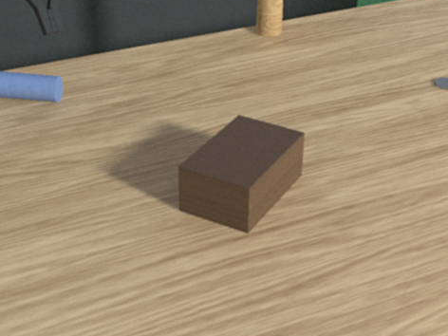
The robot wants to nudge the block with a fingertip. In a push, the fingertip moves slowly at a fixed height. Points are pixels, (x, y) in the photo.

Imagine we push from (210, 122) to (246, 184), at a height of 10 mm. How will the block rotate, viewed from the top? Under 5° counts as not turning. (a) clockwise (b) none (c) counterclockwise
a
